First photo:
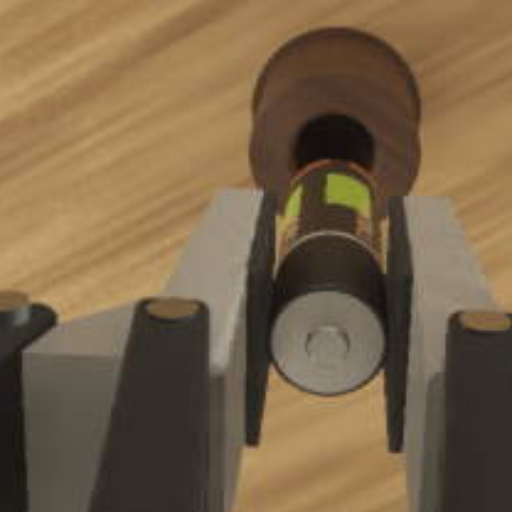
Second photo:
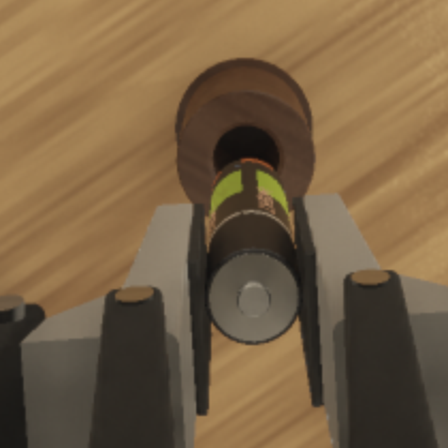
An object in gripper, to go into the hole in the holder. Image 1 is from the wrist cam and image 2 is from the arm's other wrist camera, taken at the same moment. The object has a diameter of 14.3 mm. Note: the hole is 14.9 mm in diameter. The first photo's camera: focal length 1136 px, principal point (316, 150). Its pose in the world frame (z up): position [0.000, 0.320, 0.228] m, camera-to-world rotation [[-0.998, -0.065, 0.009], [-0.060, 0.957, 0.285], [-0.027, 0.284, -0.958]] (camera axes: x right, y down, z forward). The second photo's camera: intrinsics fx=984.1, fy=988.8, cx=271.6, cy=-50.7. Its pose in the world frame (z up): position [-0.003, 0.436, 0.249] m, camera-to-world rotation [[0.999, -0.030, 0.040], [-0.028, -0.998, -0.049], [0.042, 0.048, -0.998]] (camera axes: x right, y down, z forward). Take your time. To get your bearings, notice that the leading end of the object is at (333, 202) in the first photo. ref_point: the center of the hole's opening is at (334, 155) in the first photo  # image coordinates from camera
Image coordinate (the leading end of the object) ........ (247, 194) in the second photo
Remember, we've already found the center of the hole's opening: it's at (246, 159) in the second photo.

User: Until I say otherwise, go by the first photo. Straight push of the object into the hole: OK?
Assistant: Yes. It's lined up and straight, so slide it straight in.
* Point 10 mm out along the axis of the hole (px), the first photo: (333, 172)
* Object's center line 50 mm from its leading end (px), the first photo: (327, 342)
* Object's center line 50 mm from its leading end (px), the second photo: (253, 297)
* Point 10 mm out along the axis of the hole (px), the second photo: (246, 172)
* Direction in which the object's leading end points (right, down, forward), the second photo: [-0.04, -0.05, 1.00]
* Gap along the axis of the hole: 26 mm
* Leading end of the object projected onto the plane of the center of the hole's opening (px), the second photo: (245, 160)
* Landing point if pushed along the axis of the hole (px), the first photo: (334, 155)
